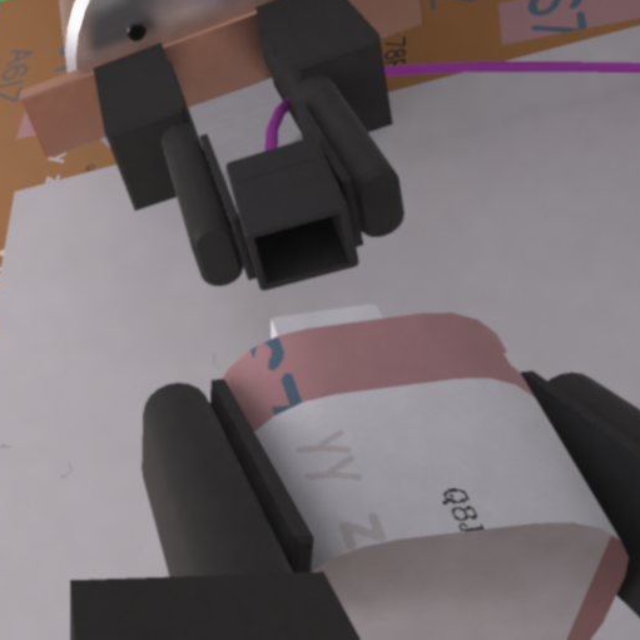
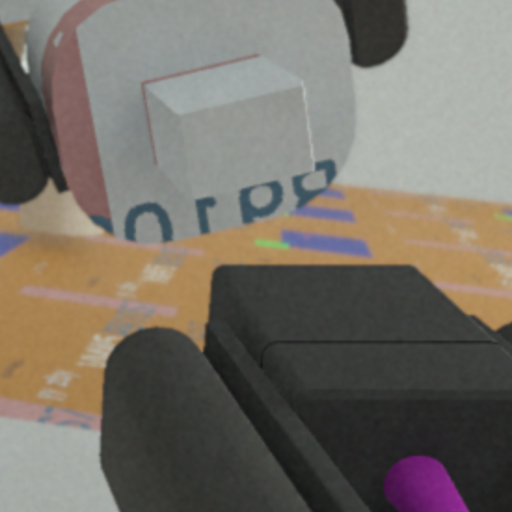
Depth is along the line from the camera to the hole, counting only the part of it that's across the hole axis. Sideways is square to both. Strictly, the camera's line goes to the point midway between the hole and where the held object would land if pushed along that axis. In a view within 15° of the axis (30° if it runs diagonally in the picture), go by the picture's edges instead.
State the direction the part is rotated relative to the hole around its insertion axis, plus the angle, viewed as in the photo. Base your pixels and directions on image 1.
clockwise, 13°
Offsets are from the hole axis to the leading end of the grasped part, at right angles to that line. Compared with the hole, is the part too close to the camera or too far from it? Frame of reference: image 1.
Too close
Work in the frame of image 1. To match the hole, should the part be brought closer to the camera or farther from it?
Farther
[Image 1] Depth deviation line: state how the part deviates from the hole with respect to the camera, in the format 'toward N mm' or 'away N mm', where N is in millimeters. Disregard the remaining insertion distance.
toward 9.0 mm
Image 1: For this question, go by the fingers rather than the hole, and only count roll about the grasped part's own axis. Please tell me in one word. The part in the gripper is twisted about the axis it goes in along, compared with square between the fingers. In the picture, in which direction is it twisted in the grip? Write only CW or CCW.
CCW
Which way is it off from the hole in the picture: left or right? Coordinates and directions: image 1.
Left
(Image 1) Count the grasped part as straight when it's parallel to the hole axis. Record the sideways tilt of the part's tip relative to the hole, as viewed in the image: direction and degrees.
Left, 4°
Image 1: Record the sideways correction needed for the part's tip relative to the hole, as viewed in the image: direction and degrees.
Right, 4°
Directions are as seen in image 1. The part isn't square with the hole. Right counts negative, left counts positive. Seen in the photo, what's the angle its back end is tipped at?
-4°
